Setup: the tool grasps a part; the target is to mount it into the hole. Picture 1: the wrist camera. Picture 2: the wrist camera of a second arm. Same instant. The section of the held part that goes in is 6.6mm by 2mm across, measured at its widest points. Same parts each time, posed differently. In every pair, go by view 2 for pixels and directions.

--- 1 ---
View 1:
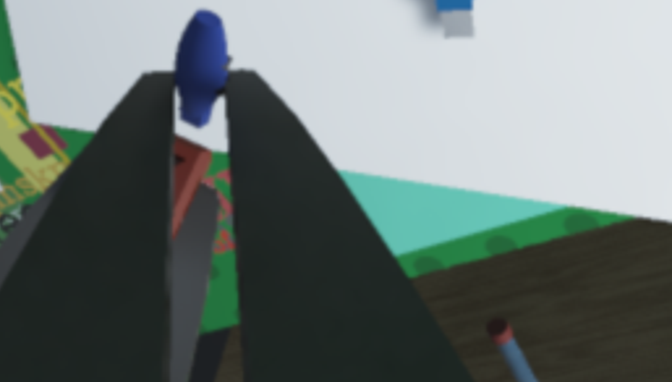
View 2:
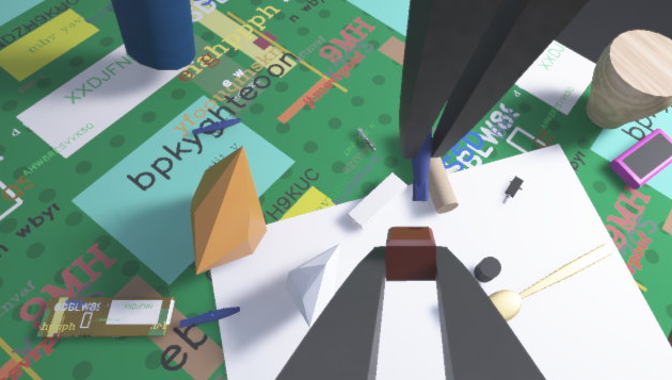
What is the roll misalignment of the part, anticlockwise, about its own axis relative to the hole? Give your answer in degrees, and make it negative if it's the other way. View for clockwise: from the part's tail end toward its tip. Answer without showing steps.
-1

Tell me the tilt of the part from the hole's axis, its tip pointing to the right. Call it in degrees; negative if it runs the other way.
-1
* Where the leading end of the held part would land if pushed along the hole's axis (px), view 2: [420, 224]

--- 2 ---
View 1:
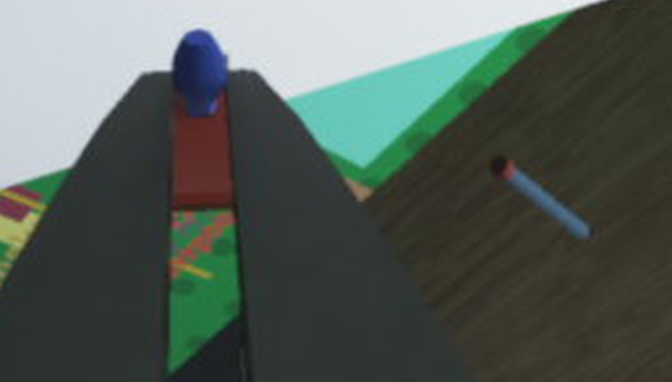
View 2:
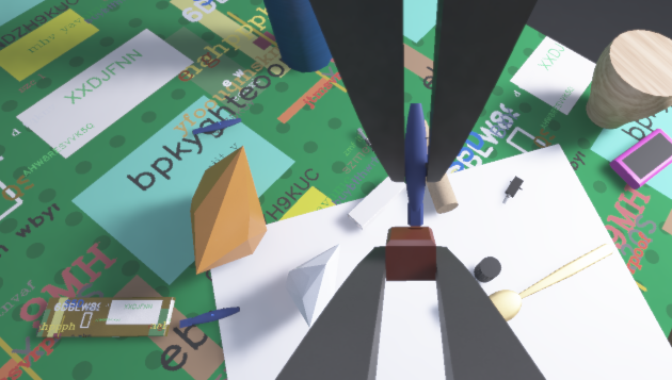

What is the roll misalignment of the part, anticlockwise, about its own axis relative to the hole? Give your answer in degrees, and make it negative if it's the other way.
0

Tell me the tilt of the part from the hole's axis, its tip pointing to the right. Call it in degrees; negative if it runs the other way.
0
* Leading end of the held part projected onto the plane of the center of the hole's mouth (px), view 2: [415, 228]

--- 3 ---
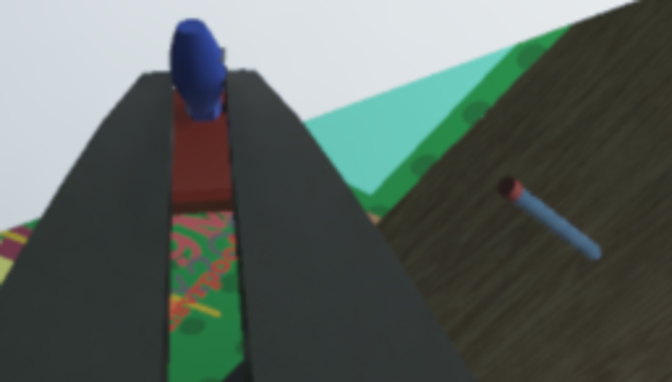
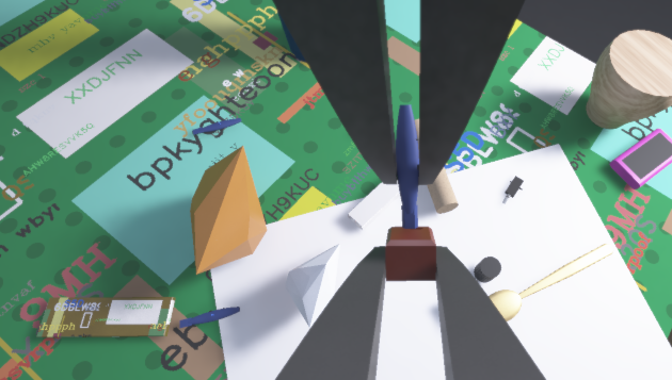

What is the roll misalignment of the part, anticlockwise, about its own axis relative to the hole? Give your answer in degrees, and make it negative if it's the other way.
-2

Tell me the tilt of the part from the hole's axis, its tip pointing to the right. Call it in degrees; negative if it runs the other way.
2
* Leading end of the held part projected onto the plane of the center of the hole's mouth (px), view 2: [410, 229]
